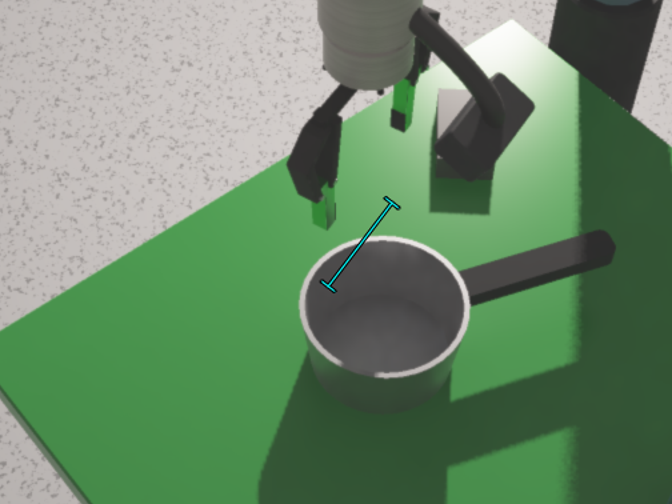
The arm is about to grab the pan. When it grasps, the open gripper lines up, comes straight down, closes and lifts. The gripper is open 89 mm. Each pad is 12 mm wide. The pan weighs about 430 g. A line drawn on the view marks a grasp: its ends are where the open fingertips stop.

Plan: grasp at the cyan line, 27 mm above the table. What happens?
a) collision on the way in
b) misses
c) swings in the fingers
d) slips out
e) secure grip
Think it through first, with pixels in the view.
Open fingertips: (328, 286) and (391, 203)
Way in: a finger hits the pan at (323, 257).
Answer: a
